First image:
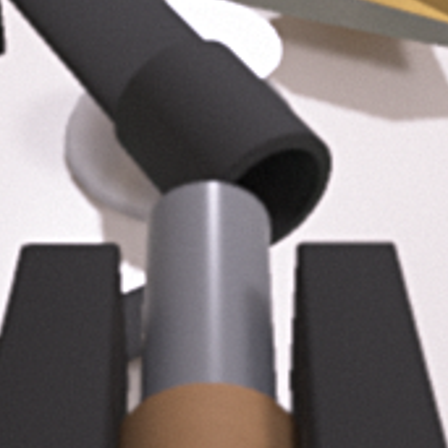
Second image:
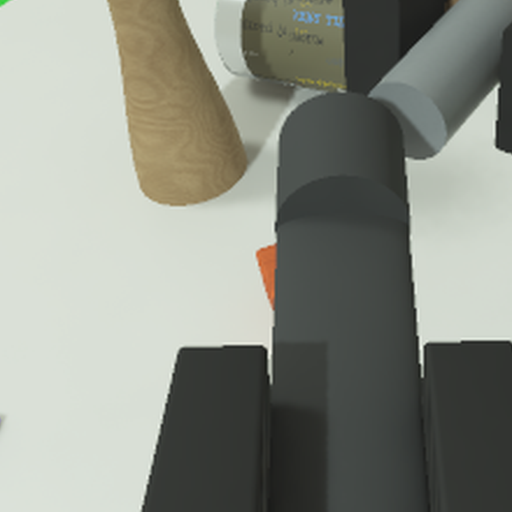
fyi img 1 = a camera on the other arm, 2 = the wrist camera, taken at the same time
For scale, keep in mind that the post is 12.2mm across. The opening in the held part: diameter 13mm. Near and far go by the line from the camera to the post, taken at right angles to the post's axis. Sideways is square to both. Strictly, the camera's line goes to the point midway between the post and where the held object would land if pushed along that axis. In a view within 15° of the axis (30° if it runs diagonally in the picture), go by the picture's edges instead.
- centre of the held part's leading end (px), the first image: [269, 198]
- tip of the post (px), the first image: [207, 227]
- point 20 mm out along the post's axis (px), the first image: [207, 101]
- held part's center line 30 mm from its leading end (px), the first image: [126, 42]
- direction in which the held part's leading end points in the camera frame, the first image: [0.53, 0.59, -0.61]
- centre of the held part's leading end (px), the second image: [341, 142]
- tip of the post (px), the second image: [405, 121]
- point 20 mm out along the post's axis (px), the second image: [326, 208]
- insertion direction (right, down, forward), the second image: [0.53, -0.60, 0.60]
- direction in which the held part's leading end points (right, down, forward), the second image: [0.01, -0.66, 0.75]
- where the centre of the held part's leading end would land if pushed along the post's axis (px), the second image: [364, 118]
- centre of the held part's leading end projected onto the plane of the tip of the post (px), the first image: [271, 239]

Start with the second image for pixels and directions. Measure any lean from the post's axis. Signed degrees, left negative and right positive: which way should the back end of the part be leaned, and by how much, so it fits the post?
-24.6°

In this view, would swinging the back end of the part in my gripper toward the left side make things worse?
No

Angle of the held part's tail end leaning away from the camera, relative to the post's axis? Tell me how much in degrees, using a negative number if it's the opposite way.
-20.9

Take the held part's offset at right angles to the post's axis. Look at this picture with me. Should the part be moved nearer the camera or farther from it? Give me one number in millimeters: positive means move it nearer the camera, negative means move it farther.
+5.0 mm

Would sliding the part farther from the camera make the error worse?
Yes

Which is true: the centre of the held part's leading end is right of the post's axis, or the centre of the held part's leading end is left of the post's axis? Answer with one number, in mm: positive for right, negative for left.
-4.4

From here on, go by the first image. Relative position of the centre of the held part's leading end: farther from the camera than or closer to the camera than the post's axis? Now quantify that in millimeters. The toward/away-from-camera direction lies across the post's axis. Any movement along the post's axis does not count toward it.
farther, 2.0 mm

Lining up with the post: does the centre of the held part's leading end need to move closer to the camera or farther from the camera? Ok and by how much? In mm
closer, 2.0 mm

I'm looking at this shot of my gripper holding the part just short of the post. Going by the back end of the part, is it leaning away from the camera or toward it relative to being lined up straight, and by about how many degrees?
Toward the camera, 4.1°

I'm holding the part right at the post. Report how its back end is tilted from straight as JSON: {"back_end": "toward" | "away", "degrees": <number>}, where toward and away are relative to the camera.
{"back_end": "toward", "degrees": 4.1}
